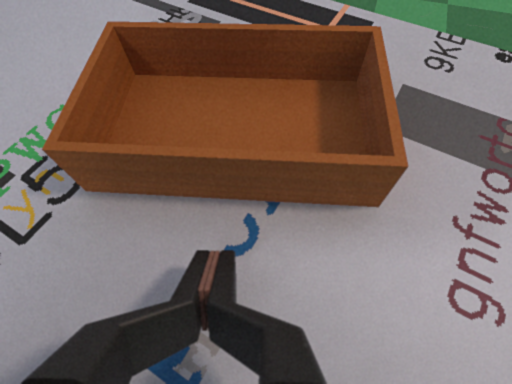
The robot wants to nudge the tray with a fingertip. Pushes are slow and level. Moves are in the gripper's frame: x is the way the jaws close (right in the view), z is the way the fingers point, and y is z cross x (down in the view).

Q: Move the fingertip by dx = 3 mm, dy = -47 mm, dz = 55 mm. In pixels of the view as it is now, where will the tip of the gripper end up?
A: (235, 113)

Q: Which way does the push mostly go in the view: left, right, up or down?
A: up

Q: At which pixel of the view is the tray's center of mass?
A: (235, 115)

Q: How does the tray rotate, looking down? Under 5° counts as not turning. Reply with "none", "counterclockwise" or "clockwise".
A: none

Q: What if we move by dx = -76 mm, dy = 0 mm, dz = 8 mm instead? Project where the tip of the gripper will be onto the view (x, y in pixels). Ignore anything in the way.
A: (20, 255)
